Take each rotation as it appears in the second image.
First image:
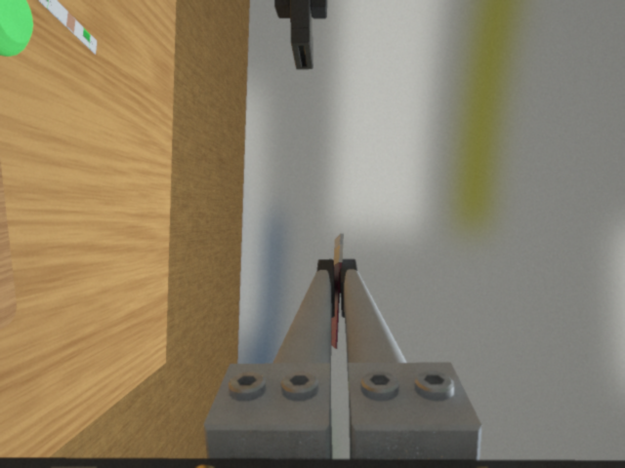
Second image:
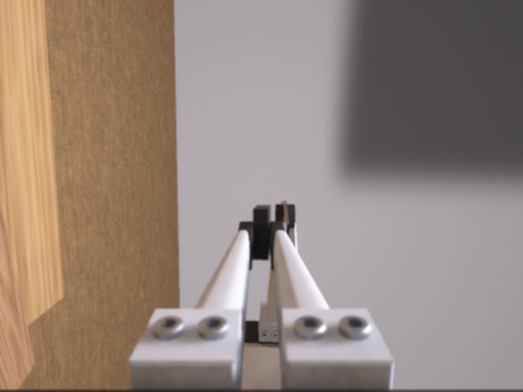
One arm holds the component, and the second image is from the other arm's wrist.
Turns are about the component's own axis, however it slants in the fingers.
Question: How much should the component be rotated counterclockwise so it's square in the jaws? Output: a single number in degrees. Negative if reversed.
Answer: -7
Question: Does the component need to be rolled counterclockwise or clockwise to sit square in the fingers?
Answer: clockwise
